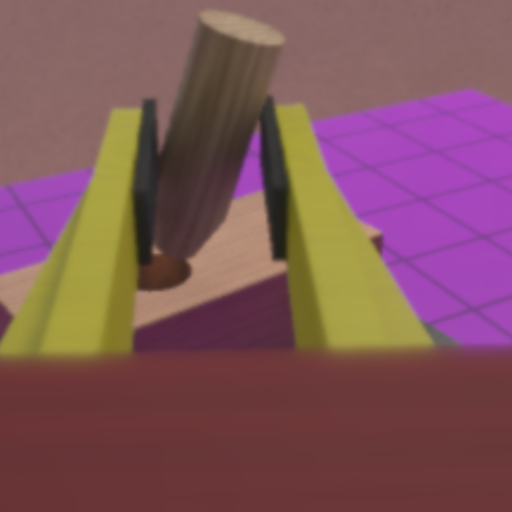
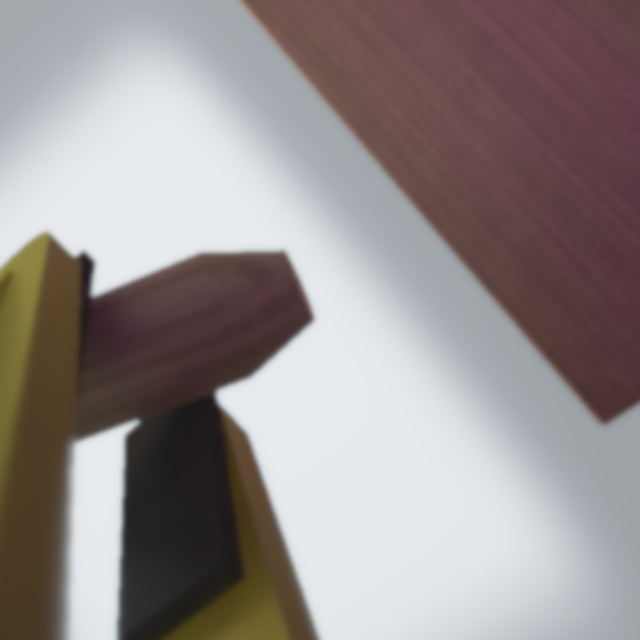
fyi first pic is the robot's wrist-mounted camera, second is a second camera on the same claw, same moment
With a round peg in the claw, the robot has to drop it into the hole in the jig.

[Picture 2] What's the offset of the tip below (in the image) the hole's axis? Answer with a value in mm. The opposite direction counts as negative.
1.2
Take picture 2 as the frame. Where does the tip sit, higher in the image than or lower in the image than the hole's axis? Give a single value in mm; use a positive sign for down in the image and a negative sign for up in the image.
1.2
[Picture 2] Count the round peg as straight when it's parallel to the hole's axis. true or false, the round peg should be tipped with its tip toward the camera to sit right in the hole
true
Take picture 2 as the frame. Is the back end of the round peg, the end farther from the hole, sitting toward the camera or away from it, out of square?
Toward the camera
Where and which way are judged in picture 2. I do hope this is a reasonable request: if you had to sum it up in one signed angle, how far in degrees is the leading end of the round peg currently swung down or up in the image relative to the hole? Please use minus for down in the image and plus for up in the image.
-16°
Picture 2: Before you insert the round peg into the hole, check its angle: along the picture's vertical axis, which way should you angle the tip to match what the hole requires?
Up
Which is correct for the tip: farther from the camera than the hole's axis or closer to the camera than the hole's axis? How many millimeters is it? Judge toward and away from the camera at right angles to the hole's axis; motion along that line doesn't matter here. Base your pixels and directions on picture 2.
14.6 mm closer
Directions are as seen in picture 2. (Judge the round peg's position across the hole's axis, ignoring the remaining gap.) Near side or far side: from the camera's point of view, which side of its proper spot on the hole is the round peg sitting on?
Near side
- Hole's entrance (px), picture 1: [154, 271]
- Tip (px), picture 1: [174, 247]
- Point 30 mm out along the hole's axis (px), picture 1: [145, 120]
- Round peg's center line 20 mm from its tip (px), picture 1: [208, 139]
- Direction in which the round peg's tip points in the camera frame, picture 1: [-0.27, 0.85, 0.46]
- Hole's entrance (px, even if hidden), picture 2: [408, 186]
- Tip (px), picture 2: [300, 284]
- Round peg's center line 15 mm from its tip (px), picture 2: [159, 339]
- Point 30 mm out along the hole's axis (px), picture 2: [198, 347]
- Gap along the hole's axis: 12.8 mm
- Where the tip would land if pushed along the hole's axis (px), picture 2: [408, 201]
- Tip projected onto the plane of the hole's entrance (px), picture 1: [177, 312]
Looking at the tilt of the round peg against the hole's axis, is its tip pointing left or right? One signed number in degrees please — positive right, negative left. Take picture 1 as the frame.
-17
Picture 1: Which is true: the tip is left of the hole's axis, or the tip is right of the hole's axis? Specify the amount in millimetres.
3.7 mm right
